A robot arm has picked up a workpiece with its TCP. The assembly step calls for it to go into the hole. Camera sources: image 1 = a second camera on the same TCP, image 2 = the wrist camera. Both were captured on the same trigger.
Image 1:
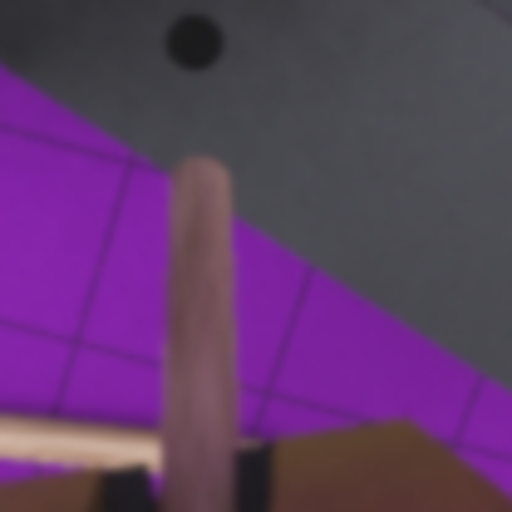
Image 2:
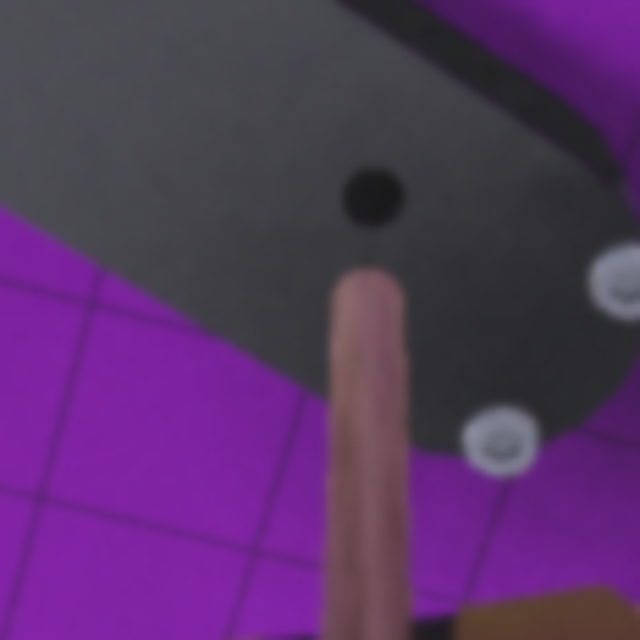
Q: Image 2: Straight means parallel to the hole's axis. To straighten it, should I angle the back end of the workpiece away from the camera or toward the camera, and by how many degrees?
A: Away from the camera, 2 degrees
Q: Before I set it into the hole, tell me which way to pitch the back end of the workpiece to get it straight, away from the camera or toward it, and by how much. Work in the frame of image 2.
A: Away from the camera by 2°
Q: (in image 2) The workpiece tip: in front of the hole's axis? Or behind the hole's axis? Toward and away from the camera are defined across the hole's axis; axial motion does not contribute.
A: in front
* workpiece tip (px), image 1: (199, 185)
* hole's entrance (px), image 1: (194, 42)
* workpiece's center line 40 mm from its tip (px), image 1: (200, 474)
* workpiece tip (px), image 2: (368, 300)
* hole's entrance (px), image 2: (373, 197)
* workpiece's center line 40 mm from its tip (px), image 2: (367, 618)
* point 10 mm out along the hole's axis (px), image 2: (375, 248)
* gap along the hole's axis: 26 mm
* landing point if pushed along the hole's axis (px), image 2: (364, 161)
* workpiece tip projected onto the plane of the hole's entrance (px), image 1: (202, 75)
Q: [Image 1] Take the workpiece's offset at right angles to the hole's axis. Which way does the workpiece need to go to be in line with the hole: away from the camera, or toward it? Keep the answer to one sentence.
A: It needs to go toward the camera.
